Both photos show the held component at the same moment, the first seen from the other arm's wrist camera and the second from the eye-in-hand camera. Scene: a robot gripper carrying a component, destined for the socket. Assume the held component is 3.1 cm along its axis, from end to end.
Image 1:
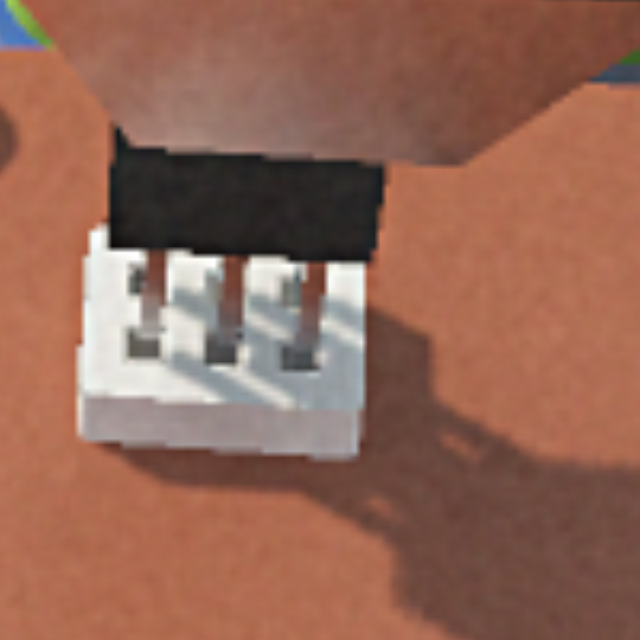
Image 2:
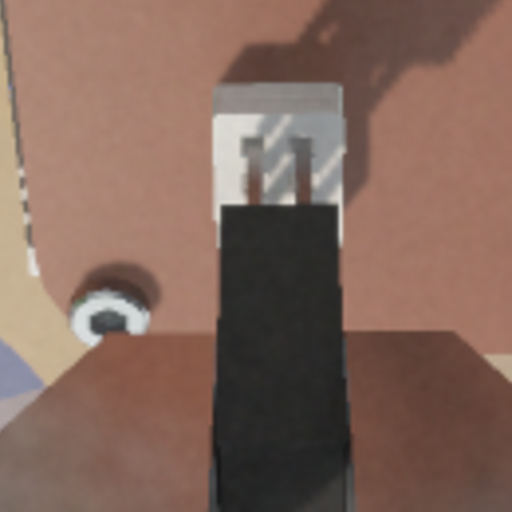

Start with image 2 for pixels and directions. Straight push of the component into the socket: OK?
Yes. It's lined up and straight, so slide it straight in.
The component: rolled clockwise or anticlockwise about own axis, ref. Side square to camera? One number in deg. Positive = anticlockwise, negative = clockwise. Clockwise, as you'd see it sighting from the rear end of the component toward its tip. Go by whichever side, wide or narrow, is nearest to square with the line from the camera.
-0.1
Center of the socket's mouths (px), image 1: (224, 317)
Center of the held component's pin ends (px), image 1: (229, 302)
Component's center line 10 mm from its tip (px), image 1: (243, 159)
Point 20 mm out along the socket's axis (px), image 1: (253, 18)
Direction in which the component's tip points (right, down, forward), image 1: [-0.03, 0.77, 0.64]
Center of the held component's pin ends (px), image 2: (278, 192)
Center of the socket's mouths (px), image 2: (278, 184)
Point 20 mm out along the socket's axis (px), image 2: (280, 376)
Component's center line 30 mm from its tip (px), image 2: (282, 498)
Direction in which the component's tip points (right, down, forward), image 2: [-0.02, -0.69, 0.72]
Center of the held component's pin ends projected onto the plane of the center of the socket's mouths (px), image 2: (278, 182)
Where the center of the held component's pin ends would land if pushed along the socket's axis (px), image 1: (227, 317)
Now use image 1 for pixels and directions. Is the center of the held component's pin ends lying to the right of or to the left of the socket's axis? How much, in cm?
Right, 0.02 cm
